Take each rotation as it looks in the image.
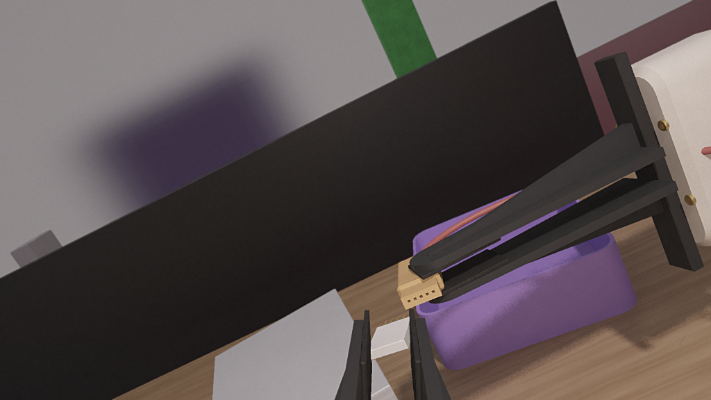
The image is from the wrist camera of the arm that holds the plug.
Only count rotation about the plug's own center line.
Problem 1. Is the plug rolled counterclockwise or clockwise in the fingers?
Counterclockwise
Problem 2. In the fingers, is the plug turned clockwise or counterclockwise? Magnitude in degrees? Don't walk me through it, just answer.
Counterclockwise, 23.0°
